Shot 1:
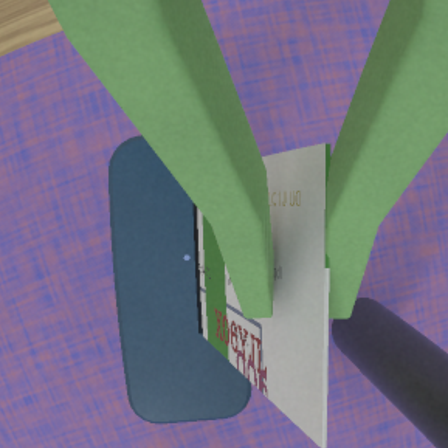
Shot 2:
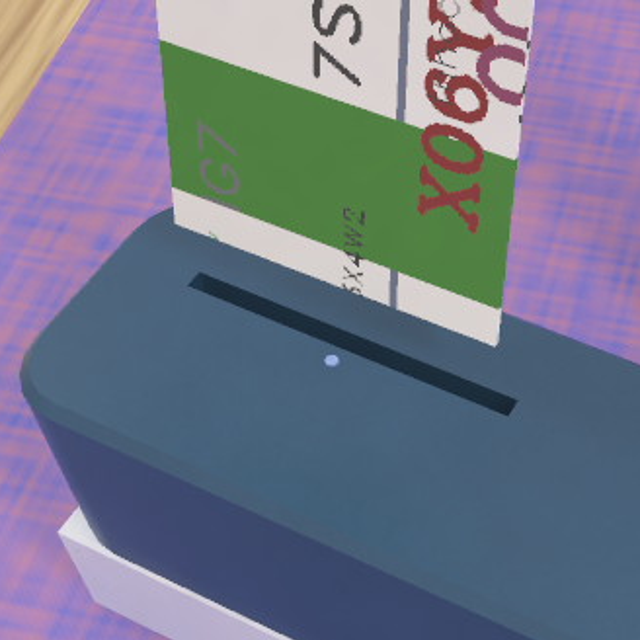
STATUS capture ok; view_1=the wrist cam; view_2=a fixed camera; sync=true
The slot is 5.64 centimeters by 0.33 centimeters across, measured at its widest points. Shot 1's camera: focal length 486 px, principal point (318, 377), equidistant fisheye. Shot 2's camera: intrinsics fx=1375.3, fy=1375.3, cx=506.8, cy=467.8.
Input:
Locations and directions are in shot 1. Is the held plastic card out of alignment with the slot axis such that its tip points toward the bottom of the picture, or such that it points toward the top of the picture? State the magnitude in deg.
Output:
0 deg

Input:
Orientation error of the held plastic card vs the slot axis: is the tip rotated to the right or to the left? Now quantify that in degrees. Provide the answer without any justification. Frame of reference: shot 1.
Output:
Left, 14 deg

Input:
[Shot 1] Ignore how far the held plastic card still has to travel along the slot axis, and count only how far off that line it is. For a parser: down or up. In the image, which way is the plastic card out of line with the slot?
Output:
up

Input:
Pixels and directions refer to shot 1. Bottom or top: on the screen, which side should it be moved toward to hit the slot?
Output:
bottom
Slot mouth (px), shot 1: (199, 256)
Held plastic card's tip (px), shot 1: (200, 256)
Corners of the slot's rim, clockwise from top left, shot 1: (192, 177), (202, 176), (207, 333), (198, 334)
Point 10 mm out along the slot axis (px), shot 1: (199, 260)
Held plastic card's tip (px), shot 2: (330, 282)
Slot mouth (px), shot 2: (347, 341)
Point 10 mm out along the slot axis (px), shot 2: (339, 297)
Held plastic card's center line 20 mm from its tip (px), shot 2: (331, 159)
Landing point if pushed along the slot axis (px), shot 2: (340, 335)
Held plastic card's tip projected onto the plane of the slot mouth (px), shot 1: (200, 252)

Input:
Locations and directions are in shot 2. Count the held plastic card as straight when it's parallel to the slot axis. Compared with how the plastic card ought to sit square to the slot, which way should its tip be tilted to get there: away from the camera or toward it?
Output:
Away from the camera

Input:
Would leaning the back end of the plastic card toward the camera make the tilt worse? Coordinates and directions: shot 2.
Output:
No
